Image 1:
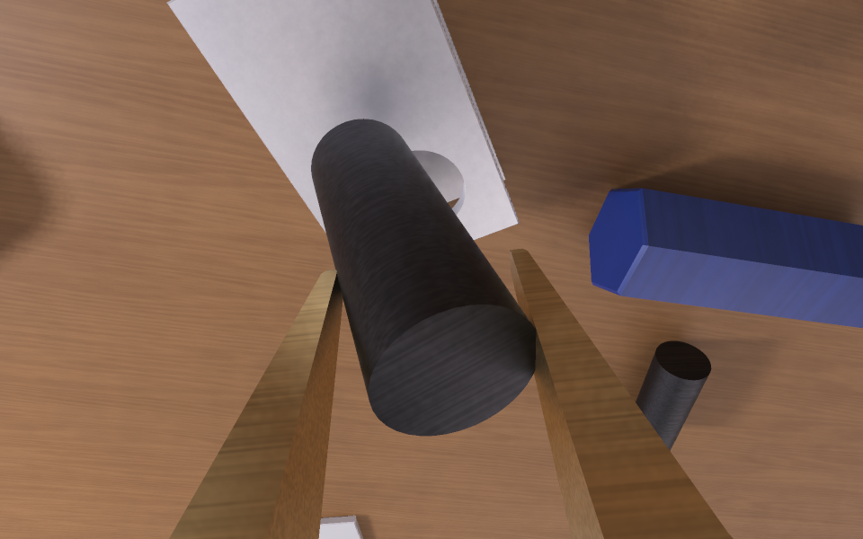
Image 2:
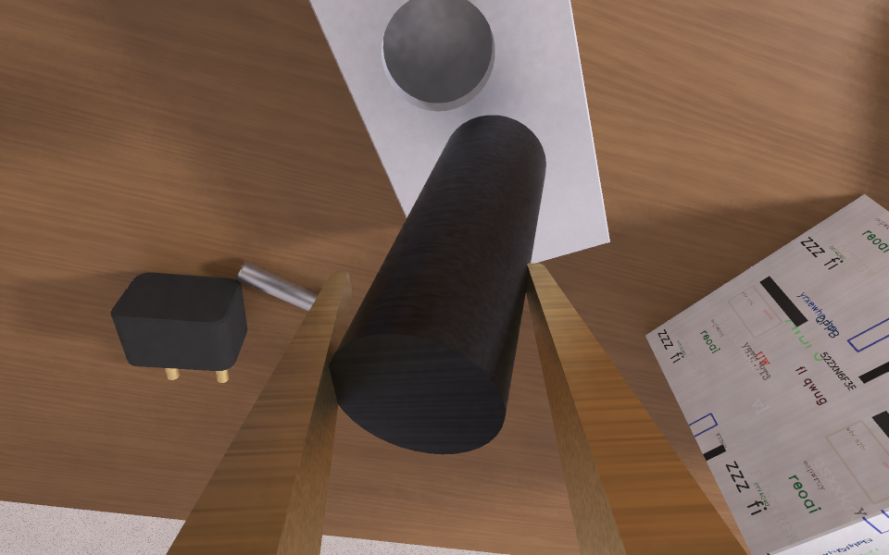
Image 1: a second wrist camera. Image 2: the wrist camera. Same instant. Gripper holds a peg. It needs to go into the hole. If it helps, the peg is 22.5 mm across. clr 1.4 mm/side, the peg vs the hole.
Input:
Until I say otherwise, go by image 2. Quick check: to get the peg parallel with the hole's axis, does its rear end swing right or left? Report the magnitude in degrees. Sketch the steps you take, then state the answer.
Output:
Tip at [493, 165]
50 mm back along its center line: [440, 321]
If it were straight, that would be at [533, 323]
The difference has a component of 90.6 px left
At about 7.05 px/mm, that's 90.6 / 7.05 = 12.9 mm
Its rear end leans asin(12.9 / 50) = 15° that way, so its tip points right
Answer: 15° right
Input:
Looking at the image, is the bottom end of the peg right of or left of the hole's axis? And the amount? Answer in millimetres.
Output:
7.4 mm right
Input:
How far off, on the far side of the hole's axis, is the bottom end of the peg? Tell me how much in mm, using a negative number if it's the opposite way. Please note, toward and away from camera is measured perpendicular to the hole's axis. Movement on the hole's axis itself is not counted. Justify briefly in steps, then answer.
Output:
Image 2: tip at [493, 165], hole at [438, 55]
Image 1: tip at [362, 168], hole at [419, 193]
Let g be the gap along the axis, d the offset away from image 2's camera, and s the offset to the right in image 2
s ≈ 7.4 mm
In image 2 it looks 23.0 mm out along the axis: 0.26 g + 0.96 d - 0.11 s = 23.0
In image 1 it looks -5.9 mm out along the axis: 0.49 g - 0.84 d + 0.24 s = -5.9
Solving: g = 18.3 mm, d = 19.8 mm
Answer: +19.8
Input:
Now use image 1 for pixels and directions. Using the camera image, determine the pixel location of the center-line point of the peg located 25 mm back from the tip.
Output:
[387, 222]
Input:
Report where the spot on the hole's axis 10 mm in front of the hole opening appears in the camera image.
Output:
[420, 212]
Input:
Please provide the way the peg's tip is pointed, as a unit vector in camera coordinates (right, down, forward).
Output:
[-0.29, -0.56, 0.78]
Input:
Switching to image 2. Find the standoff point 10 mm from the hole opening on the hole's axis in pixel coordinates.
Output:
[439, 69]
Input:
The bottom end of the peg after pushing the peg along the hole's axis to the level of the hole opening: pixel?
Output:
[485, 132]
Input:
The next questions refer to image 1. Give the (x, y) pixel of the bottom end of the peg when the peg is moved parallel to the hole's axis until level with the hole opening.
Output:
[367, 135]
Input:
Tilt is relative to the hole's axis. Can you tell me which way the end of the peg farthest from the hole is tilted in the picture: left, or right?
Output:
Right
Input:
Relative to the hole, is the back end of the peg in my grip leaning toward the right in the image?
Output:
Yes
